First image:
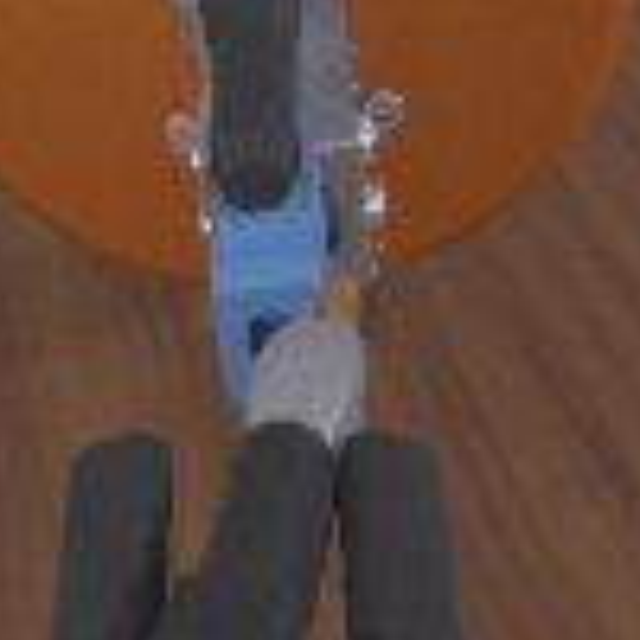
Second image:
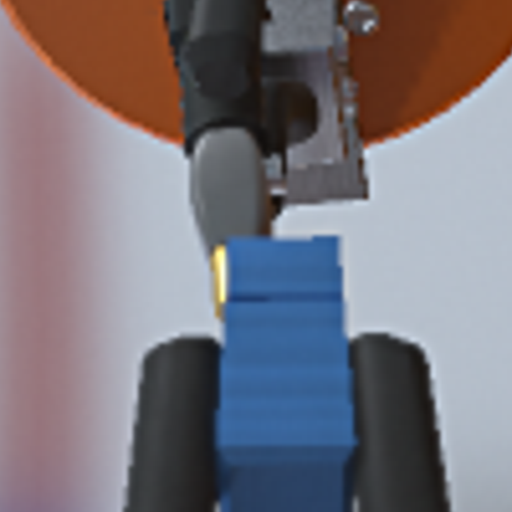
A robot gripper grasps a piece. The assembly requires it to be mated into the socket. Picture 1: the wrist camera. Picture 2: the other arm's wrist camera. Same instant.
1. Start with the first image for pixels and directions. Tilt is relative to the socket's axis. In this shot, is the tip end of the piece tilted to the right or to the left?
It's tilted to the right.
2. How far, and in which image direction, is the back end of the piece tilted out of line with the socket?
11° to the left
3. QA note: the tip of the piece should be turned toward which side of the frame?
Left
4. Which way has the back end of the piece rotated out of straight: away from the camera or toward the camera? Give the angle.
Toward the camera, 4°
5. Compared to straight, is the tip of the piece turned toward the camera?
No
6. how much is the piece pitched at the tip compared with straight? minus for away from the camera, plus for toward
-4°
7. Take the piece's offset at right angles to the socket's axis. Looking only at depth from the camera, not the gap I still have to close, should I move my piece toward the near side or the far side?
Toward the far side.
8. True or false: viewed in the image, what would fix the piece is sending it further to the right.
False
